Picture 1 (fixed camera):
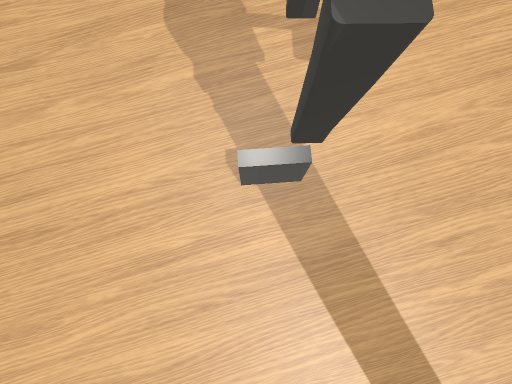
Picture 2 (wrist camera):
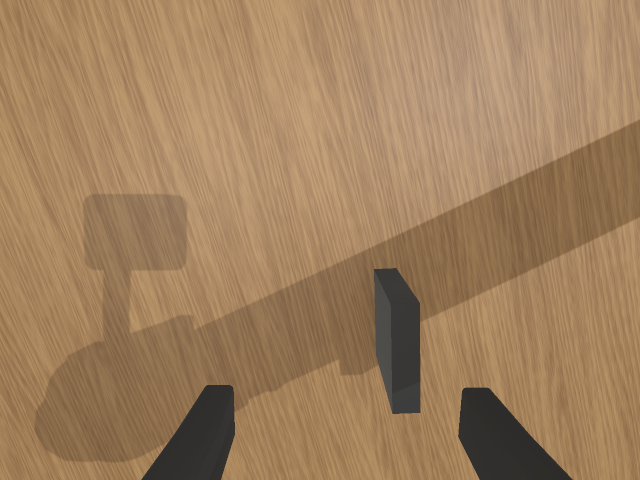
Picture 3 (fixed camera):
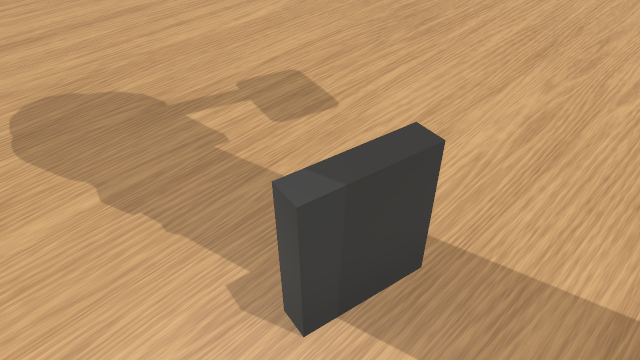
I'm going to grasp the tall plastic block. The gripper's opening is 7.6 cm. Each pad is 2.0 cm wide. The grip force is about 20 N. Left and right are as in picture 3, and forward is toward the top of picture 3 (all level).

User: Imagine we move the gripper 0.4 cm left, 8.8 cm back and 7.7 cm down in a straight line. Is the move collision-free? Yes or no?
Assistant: No
